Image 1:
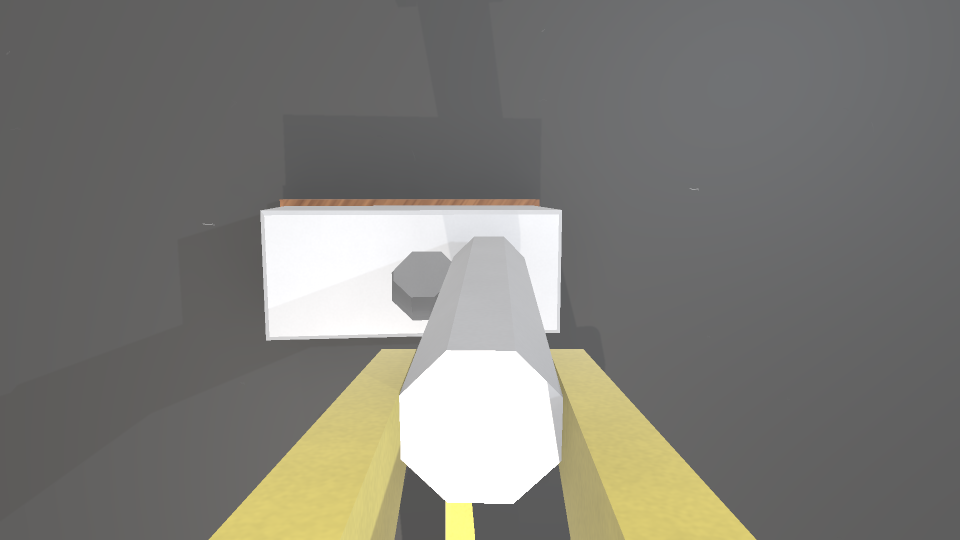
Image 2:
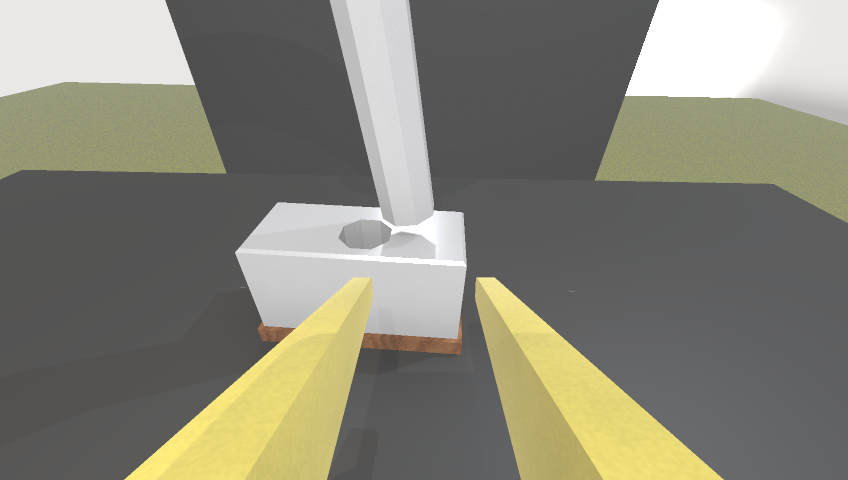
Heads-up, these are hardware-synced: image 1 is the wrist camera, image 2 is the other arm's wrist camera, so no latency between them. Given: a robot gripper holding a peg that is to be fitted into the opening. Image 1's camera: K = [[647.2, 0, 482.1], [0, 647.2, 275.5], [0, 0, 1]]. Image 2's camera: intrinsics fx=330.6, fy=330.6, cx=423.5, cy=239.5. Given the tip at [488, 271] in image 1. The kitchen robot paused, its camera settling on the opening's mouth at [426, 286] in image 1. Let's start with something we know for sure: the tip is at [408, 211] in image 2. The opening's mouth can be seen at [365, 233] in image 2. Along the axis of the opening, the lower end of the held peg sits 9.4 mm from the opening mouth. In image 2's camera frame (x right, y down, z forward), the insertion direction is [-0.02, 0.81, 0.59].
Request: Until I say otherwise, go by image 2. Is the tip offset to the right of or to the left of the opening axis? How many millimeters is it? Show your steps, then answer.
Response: Tip at [408, 211], opening at [365, 233]
Gap along the axis ≈ 9.4 mm
Pushed straight in, it lands at [408, 228]
Its miss has a component of 43.4 px right
Scale that way ≈ 2.21 px/mm
Offset = 43.4 / 2.21 = 19.6 mm
Answer: right, 19.6 mm
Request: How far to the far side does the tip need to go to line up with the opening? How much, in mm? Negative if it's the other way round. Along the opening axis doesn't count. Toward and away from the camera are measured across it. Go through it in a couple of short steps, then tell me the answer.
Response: Tip at [408, 211], opening at [365, 233]
Gap along the axis ≈ 9.4 mm
Pushed straight in, it lands at [408, 228]
Its miss has a component of 2.8 px to the far side
Scale that way ≈ 1.25 px/mm
Offset = 2.8 / 1.25 = 2.2 mm
Answer: -2.2
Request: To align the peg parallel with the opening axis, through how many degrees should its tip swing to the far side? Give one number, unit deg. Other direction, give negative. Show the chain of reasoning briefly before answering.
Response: Tip at [408, 211]
50 mm back along its center line: [387, 92]
If it were straight, that would be at [408, 89]
The difference has a component of 0.8 px to the near side
At about 0.67 px/mm, that's 0.8 / 0.67 = 1.2 mm
Its back end leans asin(1.2 / 50) = 1° that way, so its tip points to the far side
Answer: -1
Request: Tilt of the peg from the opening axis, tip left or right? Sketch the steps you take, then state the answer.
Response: Tip at [408, 211]
50 mm back along its center line: [387, 92]
If it were straight, that would be at [408, 89]
The difference has a component of 21.2 px left
At about 2.84 px/mm, that's 21.2 / 2.84 = 7.5 mm
Its back end leans asin(7.5 / 50) = 9° that way, so its tip points right
Answer: right
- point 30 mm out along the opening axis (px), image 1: [431, 302]
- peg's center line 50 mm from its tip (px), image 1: [486, 310]
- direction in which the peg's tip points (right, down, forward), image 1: [0.02, -0.19, 0.98]
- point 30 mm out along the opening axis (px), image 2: [359, 171]
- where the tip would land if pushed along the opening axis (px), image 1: [484, 267]
